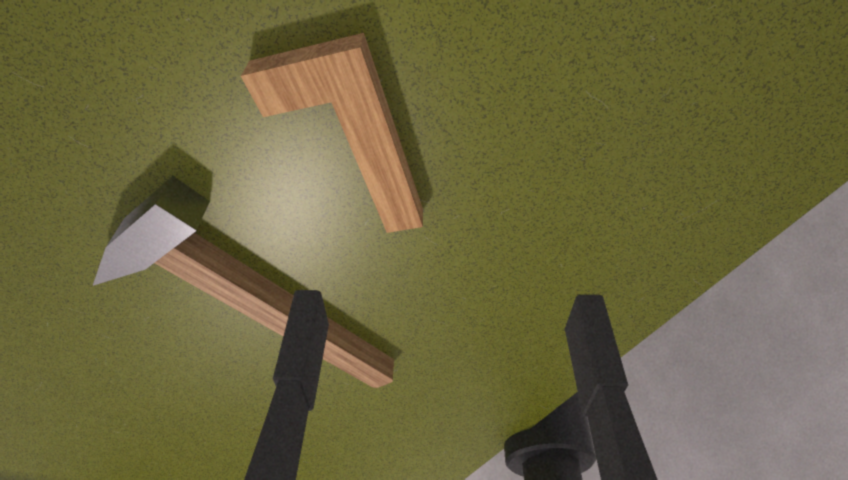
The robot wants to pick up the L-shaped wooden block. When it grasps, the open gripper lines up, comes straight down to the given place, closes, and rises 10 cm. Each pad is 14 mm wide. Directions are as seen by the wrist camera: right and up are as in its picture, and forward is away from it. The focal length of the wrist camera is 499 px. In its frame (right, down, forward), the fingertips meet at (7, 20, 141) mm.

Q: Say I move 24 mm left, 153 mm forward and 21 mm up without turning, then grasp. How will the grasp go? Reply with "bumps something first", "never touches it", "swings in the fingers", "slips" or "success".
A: never touches it

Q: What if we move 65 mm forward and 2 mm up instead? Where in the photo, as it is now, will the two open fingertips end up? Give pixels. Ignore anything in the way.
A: (356, 281) and (523, 284)

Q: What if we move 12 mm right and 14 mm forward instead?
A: (372, 302) and (594, 305)

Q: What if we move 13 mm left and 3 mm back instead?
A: (275, 309) and (523, 313)

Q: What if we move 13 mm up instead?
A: (325, 263) and (569, 267)
